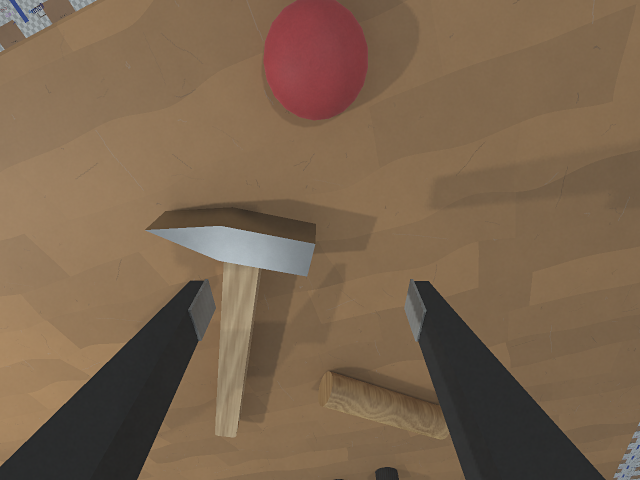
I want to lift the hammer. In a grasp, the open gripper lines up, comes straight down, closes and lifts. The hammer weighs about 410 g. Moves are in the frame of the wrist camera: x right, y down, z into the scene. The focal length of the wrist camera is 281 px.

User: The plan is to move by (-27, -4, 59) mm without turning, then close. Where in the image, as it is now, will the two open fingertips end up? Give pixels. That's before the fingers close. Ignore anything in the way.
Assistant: (205, 269) and (336, 269)

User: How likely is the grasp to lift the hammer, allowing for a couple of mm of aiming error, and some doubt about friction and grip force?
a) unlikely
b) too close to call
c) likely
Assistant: b

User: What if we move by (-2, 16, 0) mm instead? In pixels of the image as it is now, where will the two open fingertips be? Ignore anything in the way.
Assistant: (208, 330) and (402, 330)

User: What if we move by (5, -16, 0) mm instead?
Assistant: (224, 256) and (419, 256)

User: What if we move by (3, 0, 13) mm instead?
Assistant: (228, 288) and (404, 288)

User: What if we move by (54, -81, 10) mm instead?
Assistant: (334, 116) and (514, 115)
